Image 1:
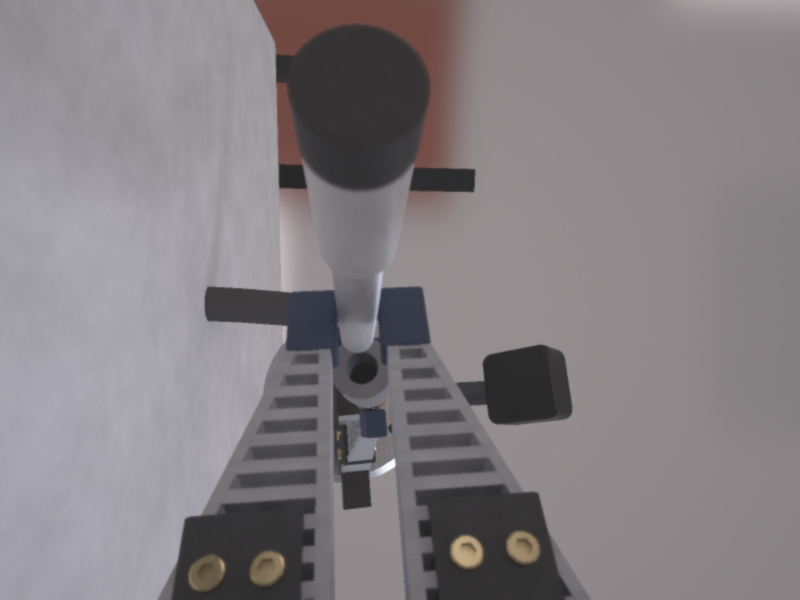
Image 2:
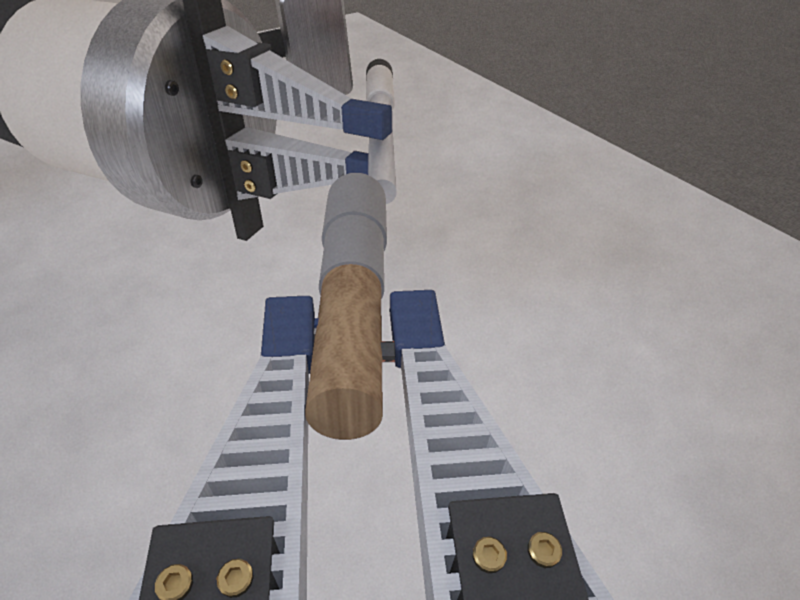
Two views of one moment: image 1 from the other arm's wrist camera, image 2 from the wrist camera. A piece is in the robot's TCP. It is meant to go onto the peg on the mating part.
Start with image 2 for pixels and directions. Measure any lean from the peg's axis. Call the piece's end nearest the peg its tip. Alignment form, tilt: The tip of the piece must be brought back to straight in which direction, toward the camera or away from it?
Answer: The tip must be brought back 3° toward the camera.

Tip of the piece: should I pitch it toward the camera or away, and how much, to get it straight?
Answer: Toward, 3°

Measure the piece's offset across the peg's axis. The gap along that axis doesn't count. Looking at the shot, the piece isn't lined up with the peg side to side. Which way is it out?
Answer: Left
